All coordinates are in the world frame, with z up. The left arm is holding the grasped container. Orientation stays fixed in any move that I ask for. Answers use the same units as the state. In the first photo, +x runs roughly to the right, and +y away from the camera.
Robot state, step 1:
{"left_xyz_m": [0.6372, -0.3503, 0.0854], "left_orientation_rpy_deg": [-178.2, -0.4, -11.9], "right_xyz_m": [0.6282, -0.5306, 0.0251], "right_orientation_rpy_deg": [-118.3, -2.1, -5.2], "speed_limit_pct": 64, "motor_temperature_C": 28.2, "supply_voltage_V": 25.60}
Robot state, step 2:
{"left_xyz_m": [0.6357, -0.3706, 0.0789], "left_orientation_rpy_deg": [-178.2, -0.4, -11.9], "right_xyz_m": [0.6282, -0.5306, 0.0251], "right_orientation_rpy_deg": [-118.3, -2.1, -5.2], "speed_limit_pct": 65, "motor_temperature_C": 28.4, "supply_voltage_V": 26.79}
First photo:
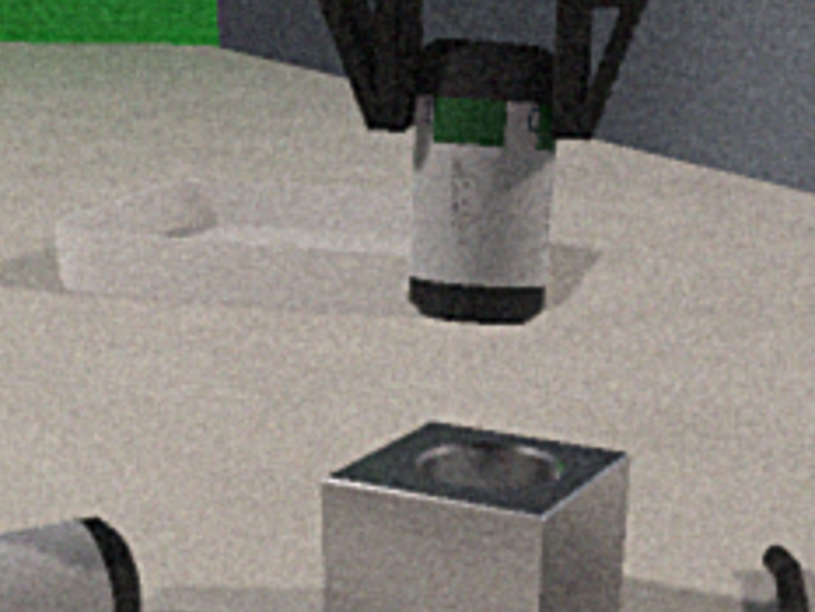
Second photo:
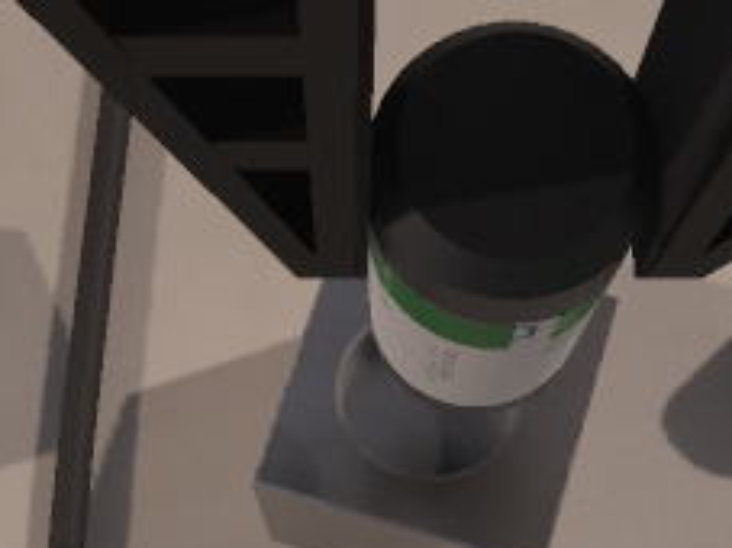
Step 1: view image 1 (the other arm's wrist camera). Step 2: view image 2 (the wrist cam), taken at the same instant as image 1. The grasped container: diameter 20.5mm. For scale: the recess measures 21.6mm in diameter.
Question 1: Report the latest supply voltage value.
26.79 V
